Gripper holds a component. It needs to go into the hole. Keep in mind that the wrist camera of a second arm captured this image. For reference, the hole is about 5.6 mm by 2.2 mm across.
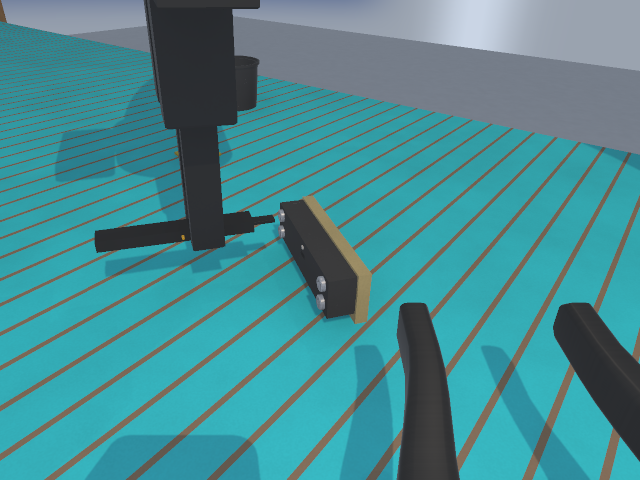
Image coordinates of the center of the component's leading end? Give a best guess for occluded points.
[273, 218]
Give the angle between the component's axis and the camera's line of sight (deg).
77 degrees
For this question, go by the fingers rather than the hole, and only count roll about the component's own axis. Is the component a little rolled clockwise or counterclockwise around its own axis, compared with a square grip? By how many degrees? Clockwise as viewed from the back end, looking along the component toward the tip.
Unclear from this view: somewhere between 22 degrees clockwise and 20 degrees counterclockwise. I'd look again from closer, or from another side.
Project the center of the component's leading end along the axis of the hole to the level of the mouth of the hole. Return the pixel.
[292, 215]
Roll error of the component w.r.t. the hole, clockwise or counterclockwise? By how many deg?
Unclear from this view: probably between 12 degrees clockwise and 30 degrees counterclockwise. A closer look or another angle would help.
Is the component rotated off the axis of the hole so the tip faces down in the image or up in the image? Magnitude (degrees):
0 degrees
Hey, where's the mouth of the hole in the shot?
[302, 254]
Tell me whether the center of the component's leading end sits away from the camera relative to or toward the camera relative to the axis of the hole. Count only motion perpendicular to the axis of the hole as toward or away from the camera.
Away
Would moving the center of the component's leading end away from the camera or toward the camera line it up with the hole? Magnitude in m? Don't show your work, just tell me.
Toward, 0.0070 m
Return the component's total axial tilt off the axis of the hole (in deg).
1 degree
